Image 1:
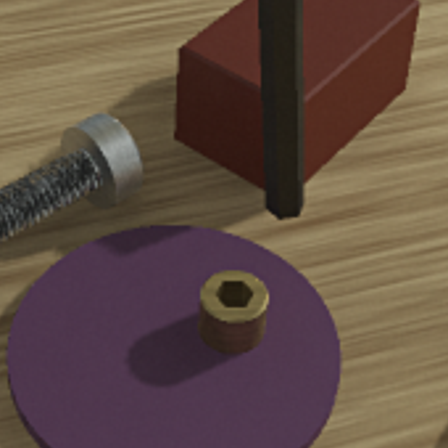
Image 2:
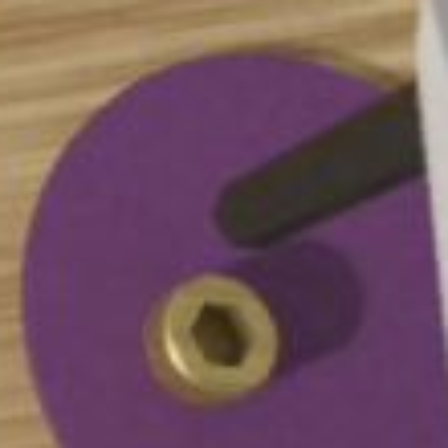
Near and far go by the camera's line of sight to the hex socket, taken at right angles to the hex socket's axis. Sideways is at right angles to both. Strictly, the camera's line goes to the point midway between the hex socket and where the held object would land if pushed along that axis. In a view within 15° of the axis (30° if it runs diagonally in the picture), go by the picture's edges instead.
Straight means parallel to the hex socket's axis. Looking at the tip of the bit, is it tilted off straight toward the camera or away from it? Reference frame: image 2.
Toward
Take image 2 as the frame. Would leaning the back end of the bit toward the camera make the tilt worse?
No
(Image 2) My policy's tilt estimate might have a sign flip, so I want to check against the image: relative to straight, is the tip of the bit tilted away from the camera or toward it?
The tip is tilted toward the camera.
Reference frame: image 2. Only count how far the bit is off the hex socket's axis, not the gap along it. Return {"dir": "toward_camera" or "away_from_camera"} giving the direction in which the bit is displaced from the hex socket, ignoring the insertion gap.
{"dir": "toward_camera"}
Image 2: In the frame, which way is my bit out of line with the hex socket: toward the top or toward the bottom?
top
